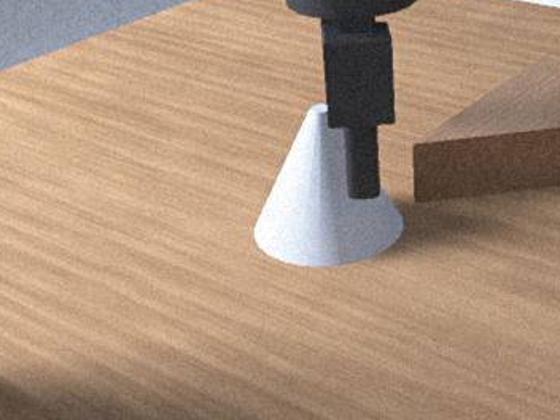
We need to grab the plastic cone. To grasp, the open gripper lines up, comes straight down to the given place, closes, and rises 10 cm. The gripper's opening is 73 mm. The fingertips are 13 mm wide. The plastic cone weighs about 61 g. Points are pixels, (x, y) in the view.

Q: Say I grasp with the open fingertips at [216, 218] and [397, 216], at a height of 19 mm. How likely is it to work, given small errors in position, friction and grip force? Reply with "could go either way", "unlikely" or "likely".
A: unlikely
